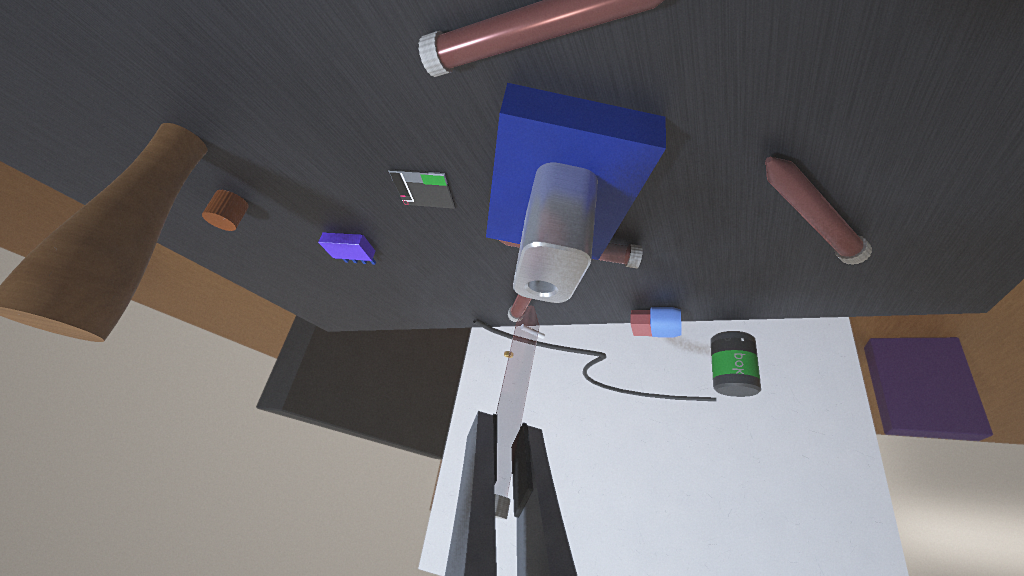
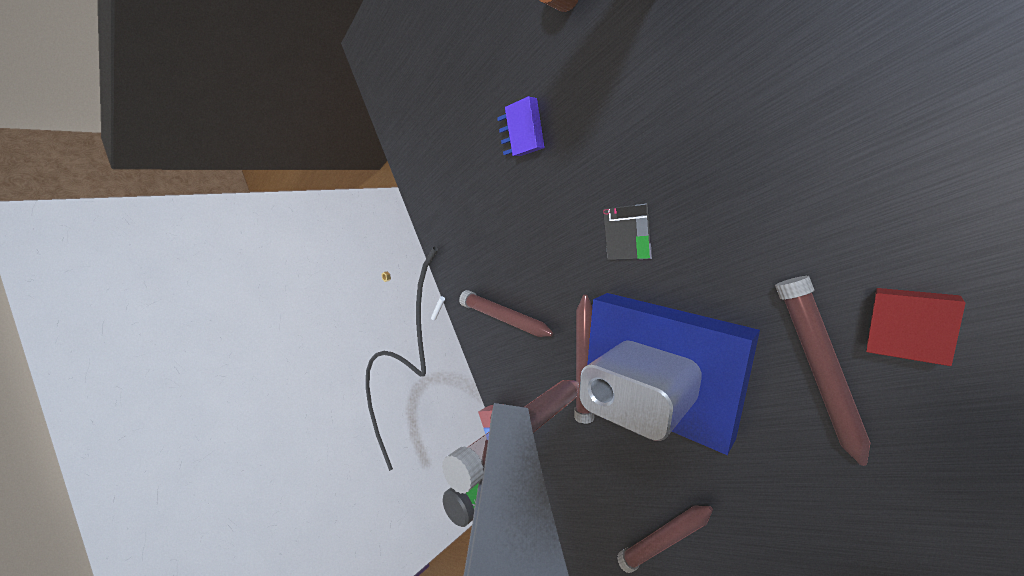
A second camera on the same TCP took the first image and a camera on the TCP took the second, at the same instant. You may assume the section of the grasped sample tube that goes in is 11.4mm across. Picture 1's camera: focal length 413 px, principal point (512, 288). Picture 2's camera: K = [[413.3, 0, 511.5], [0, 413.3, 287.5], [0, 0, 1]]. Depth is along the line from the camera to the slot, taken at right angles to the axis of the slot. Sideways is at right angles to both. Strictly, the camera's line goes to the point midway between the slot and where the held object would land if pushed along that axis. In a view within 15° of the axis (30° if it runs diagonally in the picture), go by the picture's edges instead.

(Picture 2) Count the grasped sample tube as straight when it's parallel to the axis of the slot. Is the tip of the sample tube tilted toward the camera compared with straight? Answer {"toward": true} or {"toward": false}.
{"toward": false}
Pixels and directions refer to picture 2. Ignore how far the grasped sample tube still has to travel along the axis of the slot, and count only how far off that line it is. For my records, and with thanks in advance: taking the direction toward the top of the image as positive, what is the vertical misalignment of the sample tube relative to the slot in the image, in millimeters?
+10.8 mm
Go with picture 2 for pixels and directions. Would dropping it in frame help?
Yes
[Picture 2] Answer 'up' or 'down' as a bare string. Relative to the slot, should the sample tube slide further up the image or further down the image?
down
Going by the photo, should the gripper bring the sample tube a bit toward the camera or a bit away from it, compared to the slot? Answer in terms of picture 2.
A bit toward the camera, 6.2 mm.
